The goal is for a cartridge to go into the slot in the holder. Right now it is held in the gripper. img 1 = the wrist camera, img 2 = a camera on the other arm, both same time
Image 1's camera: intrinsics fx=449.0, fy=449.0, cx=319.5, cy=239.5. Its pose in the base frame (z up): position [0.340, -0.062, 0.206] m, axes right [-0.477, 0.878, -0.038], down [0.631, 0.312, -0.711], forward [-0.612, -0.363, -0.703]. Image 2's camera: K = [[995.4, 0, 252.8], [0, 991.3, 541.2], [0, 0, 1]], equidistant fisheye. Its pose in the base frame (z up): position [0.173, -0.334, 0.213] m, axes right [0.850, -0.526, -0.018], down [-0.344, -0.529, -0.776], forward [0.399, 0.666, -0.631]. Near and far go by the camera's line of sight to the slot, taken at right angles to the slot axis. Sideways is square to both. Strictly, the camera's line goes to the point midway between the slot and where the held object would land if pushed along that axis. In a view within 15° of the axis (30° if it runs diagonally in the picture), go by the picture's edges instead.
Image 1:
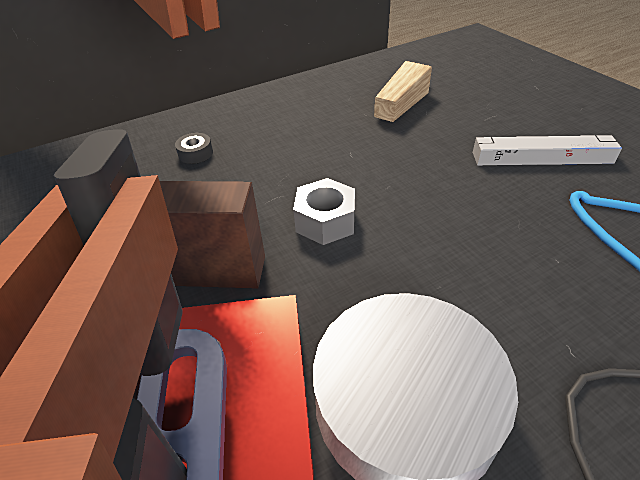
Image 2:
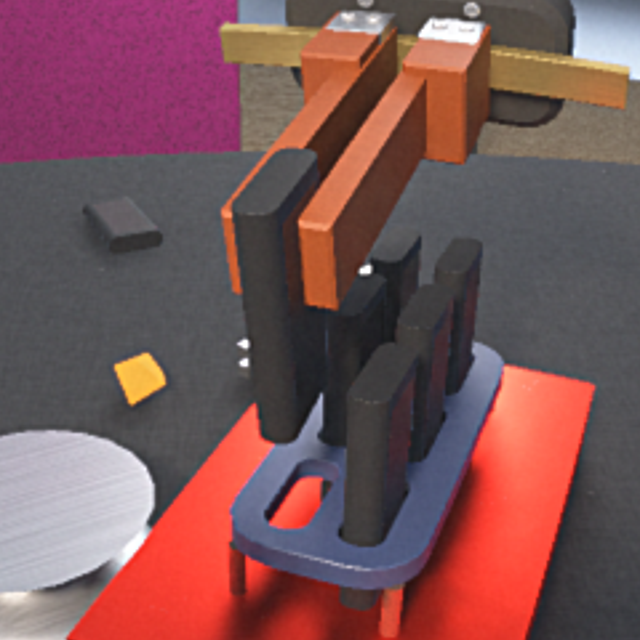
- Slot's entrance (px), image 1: (177, 385)
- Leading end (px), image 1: (161, 338)
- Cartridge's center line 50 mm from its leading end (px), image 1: (113, 206)
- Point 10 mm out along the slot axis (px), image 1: (170, 372)
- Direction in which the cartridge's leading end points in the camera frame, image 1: [0.06, 0.83, 0.55]
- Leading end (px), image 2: (294, 404)
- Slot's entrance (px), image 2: (303, 491)
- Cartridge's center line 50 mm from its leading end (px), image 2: (280, 240)
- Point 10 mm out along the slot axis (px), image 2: (303, 461)
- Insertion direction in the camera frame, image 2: [0.02, 0.78, 0.63]
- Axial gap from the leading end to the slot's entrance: 28.6 mm
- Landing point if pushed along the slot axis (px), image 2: (294, 493)
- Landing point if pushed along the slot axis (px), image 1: (183, 380)
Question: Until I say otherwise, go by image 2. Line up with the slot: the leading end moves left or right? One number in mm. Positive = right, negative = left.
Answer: 2.5
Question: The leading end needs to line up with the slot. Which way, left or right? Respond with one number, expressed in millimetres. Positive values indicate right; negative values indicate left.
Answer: 2.5
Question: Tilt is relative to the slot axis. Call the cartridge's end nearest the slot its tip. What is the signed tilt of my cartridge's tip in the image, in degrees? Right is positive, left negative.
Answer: 4°
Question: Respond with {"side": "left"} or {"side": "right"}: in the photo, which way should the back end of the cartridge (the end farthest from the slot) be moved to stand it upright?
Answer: {"side": "right"}
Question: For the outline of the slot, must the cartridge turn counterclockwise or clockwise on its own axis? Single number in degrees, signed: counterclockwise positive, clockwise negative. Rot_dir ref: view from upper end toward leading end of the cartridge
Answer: 0
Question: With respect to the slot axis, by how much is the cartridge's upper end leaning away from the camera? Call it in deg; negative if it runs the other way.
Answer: -10
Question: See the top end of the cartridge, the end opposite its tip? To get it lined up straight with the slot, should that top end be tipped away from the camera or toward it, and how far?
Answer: Away from the camera, 10 degrees.
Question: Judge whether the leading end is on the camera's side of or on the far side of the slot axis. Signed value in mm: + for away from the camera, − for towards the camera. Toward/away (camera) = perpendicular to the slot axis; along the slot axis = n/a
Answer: -1.0
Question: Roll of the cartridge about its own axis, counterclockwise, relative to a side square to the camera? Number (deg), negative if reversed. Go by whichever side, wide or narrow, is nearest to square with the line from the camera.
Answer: -24
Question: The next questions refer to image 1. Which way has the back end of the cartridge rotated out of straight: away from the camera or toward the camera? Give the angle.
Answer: Away from the camera, 10°
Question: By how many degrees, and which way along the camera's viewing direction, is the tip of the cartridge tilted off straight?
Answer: 10° toward the camera
